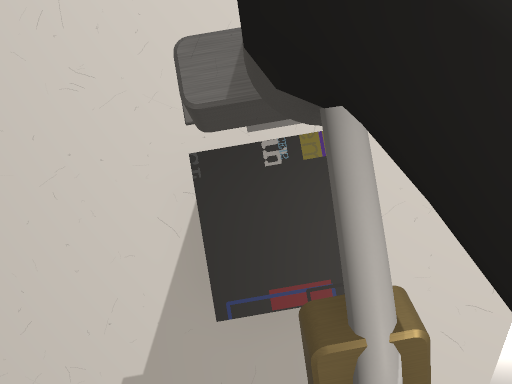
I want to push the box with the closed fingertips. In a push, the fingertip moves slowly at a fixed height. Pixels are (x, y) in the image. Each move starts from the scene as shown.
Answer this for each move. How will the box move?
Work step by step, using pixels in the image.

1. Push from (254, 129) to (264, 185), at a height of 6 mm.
Center of mass: (273, 225)
Looking along the push, its line passes 1 mm right of the center of mass.
That leaves almost no lever to turn it.
Answer: It slides along with almost no turn.

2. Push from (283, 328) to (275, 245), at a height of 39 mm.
Center of mass: (273, 225)
The line of the push goes through the center of mass.
That leaves almost no lever to turn it.
Answer: It slides along with almost no turn.
